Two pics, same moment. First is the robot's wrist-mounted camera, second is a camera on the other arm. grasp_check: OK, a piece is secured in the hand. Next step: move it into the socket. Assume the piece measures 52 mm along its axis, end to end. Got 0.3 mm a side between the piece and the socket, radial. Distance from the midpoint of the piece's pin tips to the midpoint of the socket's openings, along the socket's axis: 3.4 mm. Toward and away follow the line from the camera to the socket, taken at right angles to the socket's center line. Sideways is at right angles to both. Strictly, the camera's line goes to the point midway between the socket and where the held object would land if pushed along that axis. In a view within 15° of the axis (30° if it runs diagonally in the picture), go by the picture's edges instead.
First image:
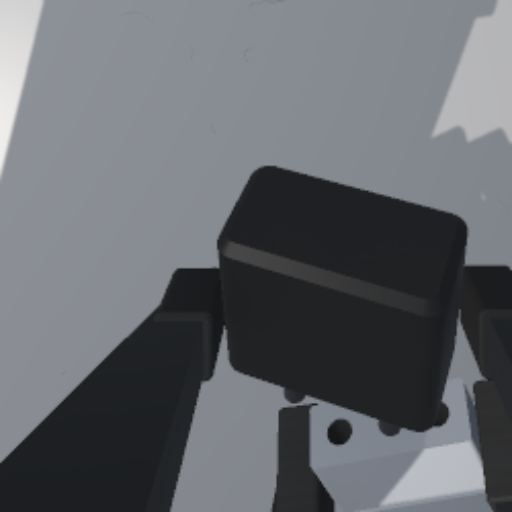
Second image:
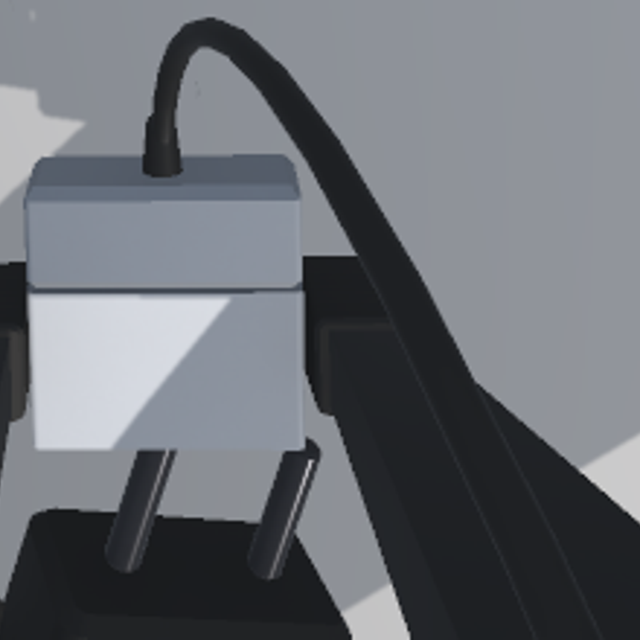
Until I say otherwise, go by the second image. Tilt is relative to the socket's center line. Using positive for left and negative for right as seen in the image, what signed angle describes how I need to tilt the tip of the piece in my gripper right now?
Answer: 18°
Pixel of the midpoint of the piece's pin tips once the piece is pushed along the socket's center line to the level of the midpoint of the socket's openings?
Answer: (235, 410)
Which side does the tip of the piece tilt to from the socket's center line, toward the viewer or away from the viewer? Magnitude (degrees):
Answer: toward, 2 degrees
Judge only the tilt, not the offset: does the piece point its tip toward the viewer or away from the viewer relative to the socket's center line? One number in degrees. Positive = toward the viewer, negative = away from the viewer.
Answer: 2
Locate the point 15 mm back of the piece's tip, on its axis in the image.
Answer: (198, 547)
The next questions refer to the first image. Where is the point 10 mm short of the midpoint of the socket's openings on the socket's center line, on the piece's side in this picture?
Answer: (371, 395)
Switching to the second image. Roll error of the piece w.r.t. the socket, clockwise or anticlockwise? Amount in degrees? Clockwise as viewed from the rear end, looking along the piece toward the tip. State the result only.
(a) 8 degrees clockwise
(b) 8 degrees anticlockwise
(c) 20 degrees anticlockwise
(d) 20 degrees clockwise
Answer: d
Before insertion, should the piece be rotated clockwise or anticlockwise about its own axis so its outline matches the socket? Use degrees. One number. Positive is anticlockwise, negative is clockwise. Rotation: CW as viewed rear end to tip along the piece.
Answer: 20
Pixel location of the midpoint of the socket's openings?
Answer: (168, 420)
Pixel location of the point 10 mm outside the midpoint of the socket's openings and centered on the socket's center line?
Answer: (170, 500)
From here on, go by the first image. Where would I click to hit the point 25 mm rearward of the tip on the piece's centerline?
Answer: (342, 330)
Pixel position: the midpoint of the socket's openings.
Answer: (387, 422)
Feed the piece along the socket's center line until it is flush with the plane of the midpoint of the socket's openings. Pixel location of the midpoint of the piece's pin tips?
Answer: (347, 418)
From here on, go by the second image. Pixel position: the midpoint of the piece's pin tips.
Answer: (236, 437)
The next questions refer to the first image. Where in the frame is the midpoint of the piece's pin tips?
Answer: (341, 410)
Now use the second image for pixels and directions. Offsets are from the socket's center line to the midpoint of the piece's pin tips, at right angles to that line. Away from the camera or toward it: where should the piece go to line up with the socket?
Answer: Toward it
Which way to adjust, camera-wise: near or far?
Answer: Near.
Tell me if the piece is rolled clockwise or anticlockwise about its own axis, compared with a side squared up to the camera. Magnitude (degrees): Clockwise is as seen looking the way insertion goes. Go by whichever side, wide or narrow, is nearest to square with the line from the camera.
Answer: clockwise, 32 degrees
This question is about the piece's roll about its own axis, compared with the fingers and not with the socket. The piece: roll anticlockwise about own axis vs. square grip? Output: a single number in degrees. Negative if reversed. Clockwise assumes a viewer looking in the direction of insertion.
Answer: -20
